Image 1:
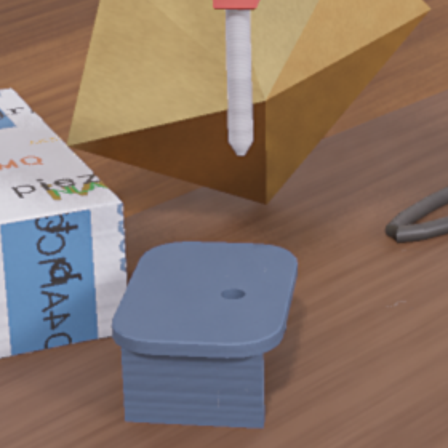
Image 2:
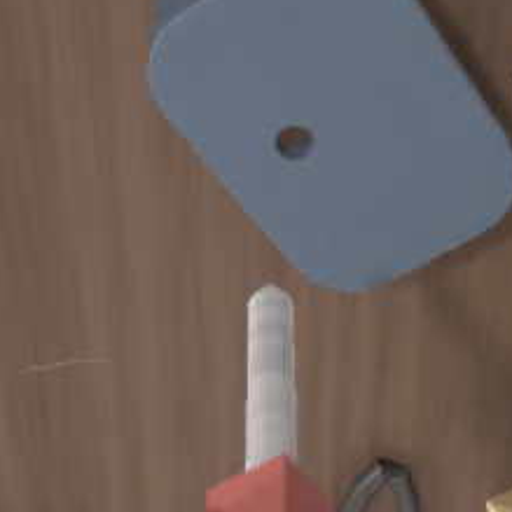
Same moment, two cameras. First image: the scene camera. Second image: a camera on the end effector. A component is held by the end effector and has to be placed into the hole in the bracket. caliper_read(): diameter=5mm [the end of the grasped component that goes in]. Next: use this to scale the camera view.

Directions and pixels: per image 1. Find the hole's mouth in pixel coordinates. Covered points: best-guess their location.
(233, 294)
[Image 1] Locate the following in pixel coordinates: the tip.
(241, 153)
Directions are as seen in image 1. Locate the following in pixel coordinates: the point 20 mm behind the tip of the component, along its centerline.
(238, 61)
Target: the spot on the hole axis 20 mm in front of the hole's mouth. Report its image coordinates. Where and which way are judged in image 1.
(231, 209)
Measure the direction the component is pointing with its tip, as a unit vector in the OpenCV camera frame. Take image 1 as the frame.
[0.04, 0.92, 0.38]
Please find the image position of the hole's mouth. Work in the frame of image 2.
(294, 142)
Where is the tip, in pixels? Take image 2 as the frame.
(270, 289)
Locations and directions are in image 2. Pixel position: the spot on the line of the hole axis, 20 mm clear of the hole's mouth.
(297, 224)
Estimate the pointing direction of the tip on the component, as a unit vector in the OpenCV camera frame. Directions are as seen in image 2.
[0.00, -0.63, 0.78]
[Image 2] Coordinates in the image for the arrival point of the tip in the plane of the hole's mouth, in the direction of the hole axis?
(270, 142)
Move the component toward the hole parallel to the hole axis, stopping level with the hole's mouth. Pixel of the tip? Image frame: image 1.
(244, 298)
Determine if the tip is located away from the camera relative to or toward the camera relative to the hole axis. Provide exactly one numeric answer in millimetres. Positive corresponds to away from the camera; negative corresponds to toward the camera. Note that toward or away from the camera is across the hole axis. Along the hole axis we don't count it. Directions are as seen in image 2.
-0.1
